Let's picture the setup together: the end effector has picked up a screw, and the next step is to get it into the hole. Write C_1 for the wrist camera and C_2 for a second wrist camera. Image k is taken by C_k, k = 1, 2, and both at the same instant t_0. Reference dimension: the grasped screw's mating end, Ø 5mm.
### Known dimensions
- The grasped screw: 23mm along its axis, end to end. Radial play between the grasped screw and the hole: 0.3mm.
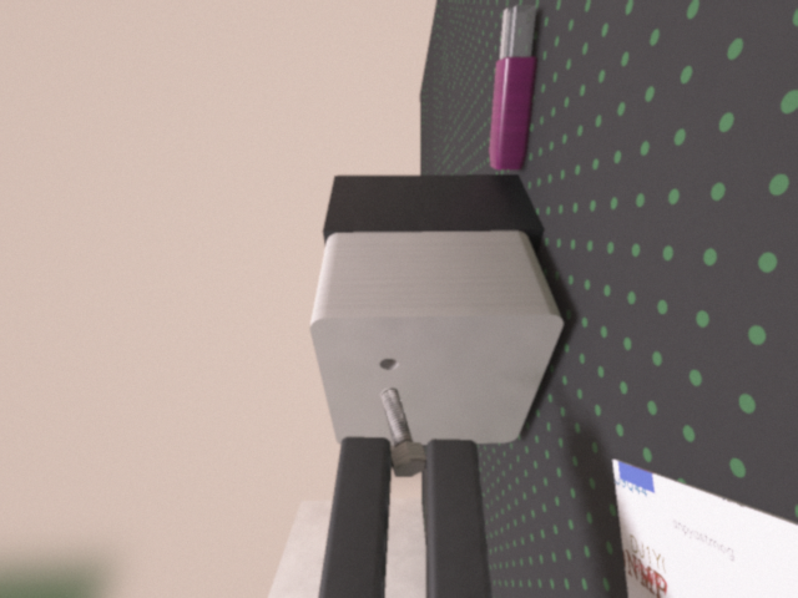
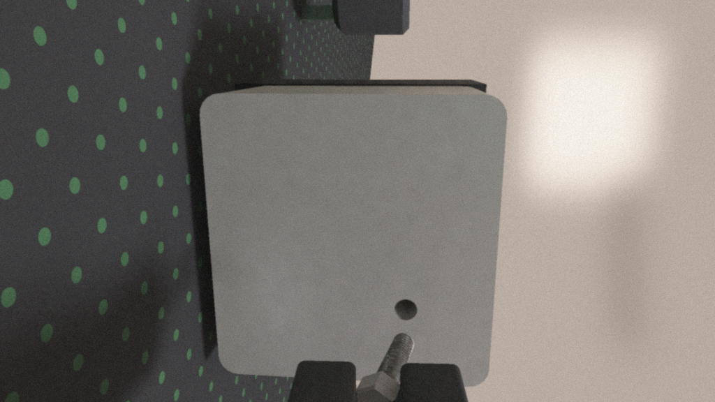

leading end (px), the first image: (389, 392)
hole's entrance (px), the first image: (388, 364)
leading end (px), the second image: (404, 342)
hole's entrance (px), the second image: (405, 309)
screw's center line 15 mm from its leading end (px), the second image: (385, 382)
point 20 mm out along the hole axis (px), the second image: (404, 353)
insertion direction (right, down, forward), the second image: [0.10, -0.26, 0.96]
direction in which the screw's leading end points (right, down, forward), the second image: [0.33, -0.29, 0.90]
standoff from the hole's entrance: 11.5 mm
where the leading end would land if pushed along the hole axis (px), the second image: (404, 318)
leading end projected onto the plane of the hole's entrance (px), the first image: (389, 359)
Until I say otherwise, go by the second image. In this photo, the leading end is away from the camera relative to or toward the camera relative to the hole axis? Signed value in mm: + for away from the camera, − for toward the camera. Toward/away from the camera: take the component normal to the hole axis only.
2.2
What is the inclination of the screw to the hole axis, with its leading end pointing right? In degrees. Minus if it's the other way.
13
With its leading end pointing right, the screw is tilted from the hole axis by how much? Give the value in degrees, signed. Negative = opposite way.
13
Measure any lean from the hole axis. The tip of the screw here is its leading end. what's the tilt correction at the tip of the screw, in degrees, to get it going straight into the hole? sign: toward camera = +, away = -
-3°
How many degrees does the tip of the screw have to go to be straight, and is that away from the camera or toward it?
3°, away from the camera
